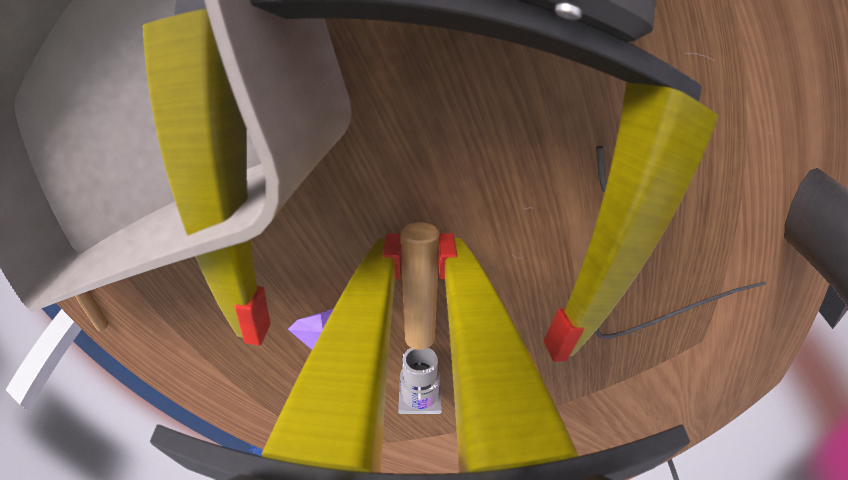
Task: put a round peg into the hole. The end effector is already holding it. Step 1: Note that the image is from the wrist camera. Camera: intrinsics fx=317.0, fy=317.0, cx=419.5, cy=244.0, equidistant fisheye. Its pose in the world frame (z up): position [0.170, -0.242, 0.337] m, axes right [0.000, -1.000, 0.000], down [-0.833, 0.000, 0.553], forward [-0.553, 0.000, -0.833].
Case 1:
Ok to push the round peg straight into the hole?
Yes. It's lined up and straight, so push it straight in.
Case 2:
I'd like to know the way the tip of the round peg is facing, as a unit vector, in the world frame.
[-1.00, 0.00, 0.00]
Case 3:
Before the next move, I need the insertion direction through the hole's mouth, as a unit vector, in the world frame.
[-1.00, 0.00, 0.00]
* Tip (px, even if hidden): (419, 339)
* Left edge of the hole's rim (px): (405, 359)
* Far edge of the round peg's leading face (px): (419, 329)
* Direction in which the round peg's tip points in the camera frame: [0.00, 0.83, 0.55]
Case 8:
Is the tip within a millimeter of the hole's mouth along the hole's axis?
No
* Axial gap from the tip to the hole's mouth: 0.018 m
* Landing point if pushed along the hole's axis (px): (419, 359)
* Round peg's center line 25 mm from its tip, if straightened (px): (419, 304)
